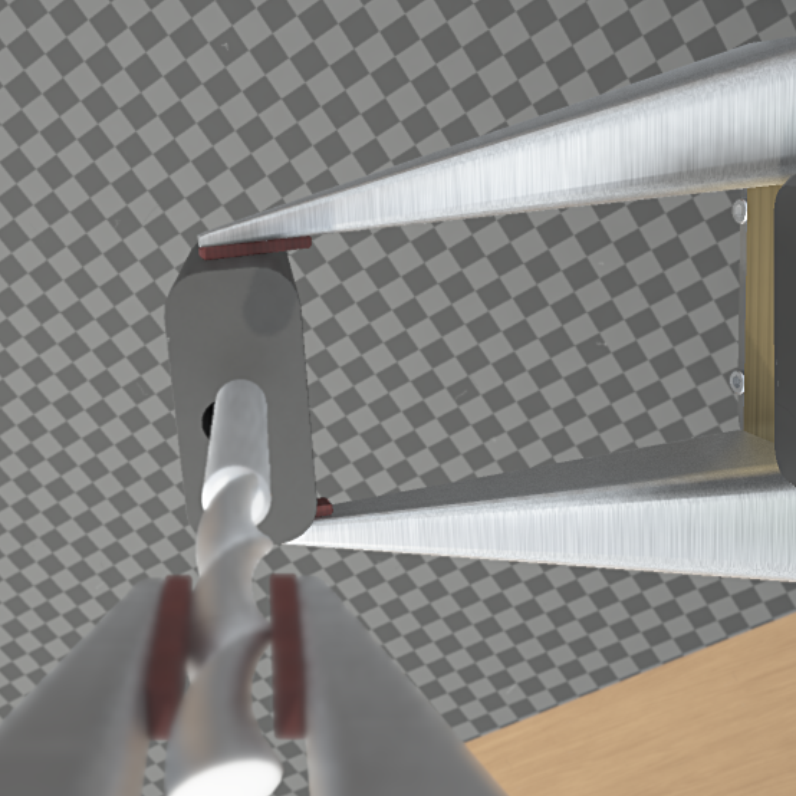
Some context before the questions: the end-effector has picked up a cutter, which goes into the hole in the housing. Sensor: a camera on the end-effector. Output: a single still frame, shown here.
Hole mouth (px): (225, 422)
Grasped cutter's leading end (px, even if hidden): (240, 402)
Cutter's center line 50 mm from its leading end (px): (235, 531)
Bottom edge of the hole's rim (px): (225, 445)
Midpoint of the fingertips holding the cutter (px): (231, 595)
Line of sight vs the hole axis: 16°
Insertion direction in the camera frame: [0.03, -0.24, 0.97]
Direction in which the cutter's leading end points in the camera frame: [0.03, -0.24, 0.97]
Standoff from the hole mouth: 10.1 mm
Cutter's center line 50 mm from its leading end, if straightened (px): (235, 531)
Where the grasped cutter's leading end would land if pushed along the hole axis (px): (241, 386)
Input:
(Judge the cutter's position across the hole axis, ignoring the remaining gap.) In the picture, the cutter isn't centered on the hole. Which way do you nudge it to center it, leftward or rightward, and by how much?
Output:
Leftward, 2.4 mm
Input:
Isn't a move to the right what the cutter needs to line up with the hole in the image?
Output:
No
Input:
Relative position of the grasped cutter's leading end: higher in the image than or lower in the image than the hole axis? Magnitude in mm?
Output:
Higher, 5.8 mm
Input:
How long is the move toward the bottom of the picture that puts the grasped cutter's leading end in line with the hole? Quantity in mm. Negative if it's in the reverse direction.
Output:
+5.8
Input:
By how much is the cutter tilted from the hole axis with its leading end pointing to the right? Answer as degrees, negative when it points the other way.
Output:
0
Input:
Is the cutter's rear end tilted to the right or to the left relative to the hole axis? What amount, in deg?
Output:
0°
